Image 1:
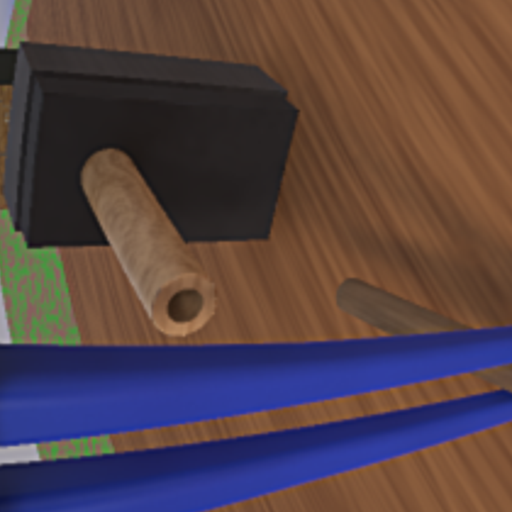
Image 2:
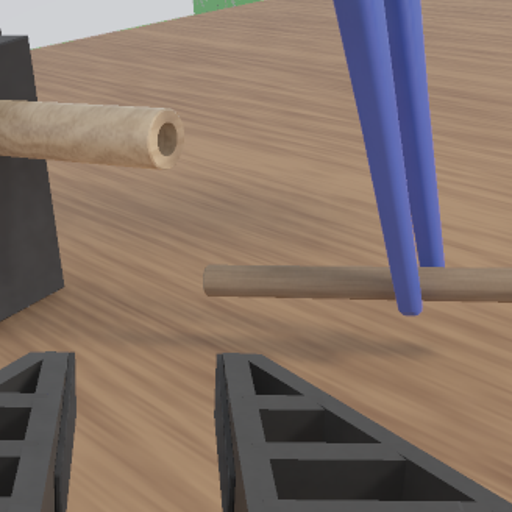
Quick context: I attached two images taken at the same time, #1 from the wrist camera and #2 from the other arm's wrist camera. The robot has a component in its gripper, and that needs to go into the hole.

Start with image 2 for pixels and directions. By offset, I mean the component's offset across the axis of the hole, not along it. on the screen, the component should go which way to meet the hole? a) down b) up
b
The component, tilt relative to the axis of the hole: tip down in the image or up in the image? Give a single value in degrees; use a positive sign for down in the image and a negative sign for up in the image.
6
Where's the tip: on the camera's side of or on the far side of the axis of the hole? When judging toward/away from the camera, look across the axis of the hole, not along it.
far side
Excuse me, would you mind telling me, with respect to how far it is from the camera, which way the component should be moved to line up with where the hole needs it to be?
Nearer the camera
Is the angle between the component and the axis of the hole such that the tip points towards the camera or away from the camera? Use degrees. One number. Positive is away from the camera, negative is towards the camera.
-15
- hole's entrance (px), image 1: (185, 306)
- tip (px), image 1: (349, 294)
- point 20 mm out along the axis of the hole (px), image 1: (226, 367)
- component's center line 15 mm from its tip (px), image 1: (391, 314)
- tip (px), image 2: (207, 280)
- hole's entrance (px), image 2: (167, 139)
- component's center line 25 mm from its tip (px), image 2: (306, 282)
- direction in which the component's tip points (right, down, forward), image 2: [-0.93, -0.01, 0.37]
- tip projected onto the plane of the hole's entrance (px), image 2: (189, 277)
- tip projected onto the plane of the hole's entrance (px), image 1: (336, 281)
